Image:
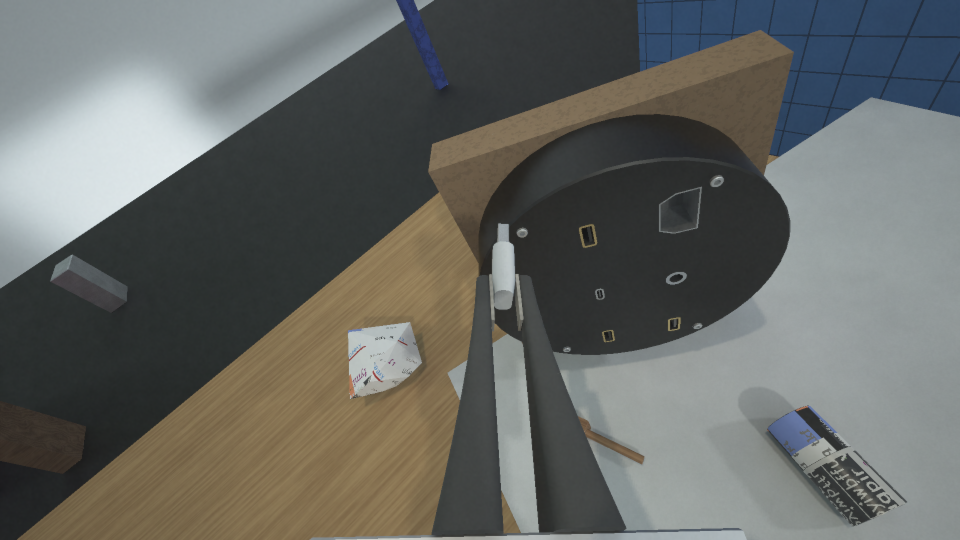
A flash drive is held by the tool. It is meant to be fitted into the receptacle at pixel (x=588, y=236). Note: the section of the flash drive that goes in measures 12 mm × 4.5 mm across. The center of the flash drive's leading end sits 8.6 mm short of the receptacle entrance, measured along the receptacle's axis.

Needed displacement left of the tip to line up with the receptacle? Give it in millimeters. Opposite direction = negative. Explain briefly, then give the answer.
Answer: Tip at [502, 234], receptacle at [588, 236]
Gap along the axis ≈ 8.6 mm
Pushed straight in, it lands at [501, 220]
Its miss has a component of 82.3 px left
Scale that way ≈ 2.24 px/mm
Offset = 82.3 / 2.24 = 36.7 mm
Answer: -36.7
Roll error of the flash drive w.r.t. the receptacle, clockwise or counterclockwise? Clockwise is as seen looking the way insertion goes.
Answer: Clockwise
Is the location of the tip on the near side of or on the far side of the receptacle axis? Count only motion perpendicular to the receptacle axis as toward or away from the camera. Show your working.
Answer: Tip at [502, 234], receptacle at [588, 236]
Gap along the axis ≈ 8.6 mm
Pushed straight in, it lands at [501, 220]
Its miss has a component of 31.8 px to the near side
Scale that way ≈ 1.6 px/mm
Offset = 31.8 / 1.6 = 19.9 mm
Answer: Near side
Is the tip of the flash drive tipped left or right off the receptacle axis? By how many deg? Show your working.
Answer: Tip at [502, 234]
30 mm back along its center line: [503, 288]
If it were straight, that would be at [506, 288]
The difference has a component of 2.8 px left
At about 2.64 px/mm, that's 2.8 / 2.64 = 1.1 mm
Its rear end leans asin(1.1 / 30) = 2° that way, so its tip points right
Answer: Right, 2 deg
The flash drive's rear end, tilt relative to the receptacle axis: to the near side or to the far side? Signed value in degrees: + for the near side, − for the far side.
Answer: 1
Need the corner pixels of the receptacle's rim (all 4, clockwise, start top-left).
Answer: [580, 228], [591, 225], [595, 243], [584, 246]
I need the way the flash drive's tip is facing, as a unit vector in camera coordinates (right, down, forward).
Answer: [0.03, -0.74, 0.67]
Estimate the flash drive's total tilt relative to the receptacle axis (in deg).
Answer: 2 deg
